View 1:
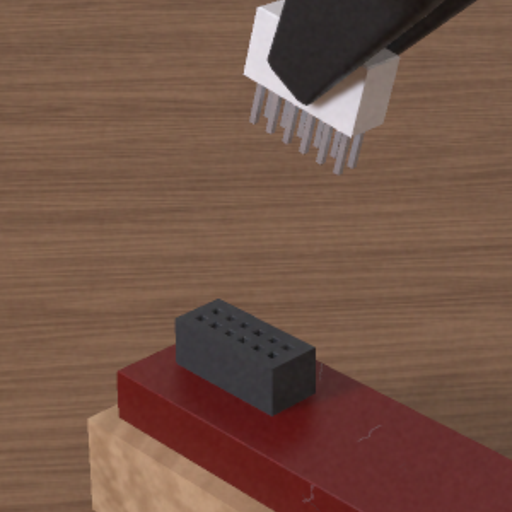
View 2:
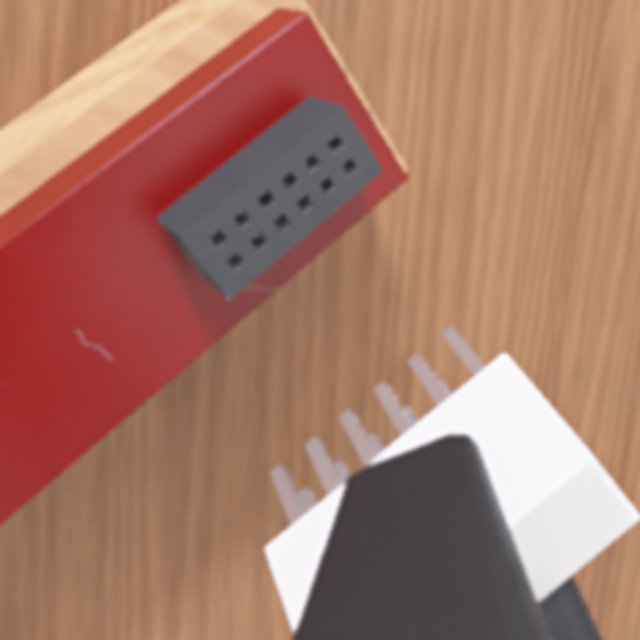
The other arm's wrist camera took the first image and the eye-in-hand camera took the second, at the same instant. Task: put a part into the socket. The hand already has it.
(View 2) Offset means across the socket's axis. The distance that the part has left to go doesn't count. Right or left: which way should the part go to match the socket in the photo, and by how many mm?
Right, 9 mm
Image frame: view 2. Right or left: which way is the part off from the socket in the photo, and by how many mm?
Left, 9 mm
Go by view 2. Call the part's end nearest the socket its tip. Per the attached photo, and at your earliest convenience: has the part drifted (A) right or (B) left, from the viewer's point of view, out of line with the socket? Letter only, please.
B
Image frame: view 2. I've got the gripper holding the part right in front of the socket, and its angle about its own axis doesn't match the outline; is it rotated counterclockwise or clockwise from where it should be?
It's rotated 6° counterclockwise from where it should be.
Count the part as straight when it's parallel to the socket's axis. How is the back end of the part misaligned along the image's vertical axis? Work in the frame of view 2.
Tilted down
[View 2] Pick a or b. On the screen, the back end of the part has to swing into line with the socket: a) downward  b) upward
b
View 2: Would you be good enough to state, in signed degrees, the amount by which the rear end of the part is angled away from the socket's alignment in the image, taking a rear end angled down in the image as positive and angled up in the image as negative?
+10°
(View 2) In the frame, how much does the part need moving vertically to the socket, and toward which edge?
8 mm, toward the top edge
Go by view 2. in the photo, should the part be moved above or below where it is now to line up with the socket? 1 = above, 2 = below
1
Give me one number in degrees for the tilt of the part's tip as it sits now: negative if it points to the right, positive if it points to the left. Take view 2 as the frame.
-9°
